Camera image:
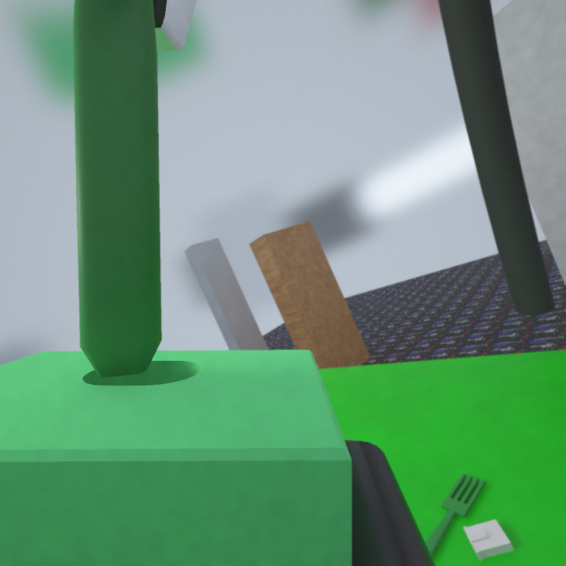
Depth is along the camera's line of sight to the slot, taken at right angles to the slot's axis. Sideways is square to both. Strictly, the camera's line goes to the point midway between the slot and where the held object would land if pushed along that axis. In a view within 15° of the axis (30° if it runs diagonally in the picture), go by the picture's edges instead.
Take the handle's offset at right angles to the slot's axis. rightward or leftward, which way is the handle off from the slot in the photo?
leftward
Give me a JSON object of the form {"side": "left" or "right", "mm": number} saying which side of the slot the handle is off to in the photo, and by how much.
{"side": "left", "mm": 2.7}
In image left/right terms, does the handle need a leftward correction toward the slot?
No
